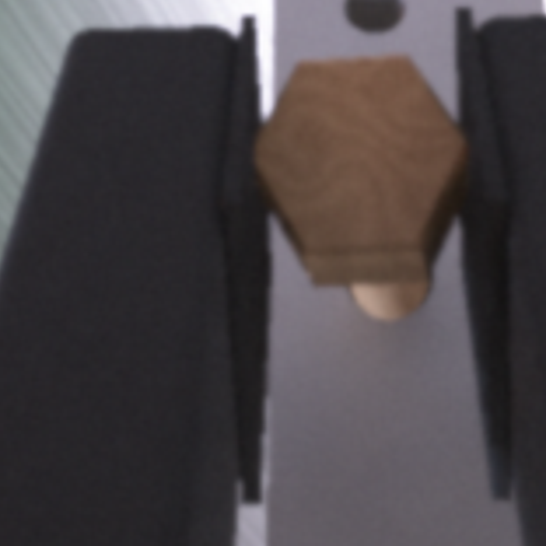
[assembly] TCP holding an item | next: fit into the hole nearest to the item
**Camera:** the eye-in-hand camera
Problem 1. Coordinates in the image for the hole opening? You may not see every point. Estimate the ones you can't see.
[389, 273]

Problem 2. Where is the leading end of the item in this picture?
[389, 277]

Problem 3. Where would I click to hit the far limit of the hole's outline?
[388, 231]

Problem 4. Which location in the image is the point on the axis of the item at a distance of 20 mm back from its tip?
[369, 201]

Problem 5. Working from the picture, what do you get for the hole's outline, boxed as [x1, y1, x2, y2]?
[344, 231, 433, 318]

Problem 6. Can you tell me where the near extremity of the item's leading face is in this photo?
[390, 319]

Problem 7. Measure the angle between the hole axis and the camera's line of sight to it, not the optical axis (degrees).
26

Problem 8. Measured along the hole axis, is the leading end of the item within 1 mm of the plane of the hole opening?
yes

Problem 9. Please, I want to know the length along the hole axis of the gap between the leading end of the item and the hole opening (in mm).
1

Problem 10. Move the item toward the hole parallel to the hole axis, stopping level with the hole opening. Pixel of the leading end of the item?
[389, 282]

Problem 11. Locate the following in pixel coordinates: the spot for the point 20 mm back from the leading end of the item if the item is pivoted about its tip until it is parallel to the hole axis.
[386, 151]

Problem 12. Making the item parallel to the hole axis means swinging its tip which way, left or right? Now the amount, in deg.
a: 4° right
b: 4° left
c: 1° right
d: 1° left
b

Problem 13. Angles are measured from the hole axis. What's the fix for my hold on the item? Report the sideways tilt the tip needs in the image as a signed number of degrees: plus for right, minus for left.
-4°

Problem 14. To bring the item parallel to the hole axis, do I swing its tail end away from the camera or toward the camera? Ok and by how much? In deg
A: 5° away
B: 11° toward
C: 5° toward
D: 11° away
D

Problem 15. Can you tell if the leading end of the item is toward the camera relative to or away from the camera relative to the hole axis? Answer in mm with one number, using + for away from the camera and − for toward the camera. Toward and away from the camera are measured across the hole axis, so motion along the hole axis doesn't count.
-1

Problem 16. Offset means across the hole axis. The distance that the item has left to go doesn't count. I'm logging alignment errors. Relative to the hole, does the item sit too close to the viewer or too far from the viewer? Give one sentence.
It sits too close to the viewer.
